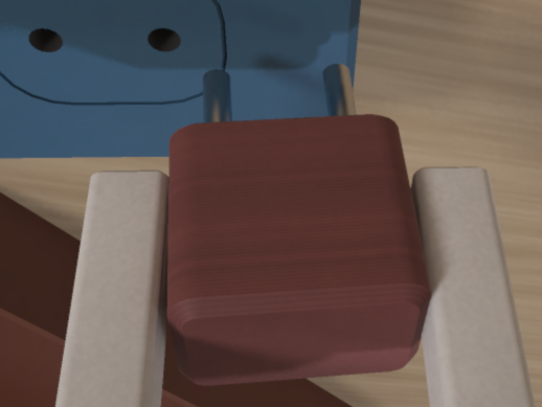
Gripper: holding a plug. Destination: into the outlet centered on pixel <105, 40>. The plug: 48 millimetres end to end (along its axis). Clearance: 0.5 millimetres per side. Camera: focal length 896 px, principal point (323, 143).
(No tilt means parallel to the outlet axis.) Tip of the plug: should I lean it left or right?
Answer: Right.
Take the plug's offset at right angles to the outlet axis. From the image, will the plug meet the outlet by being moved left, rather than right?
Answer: Yes
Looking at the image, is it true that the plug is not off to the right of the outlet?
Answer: No
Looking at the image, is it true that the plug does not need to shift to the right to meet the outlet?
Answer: Yes
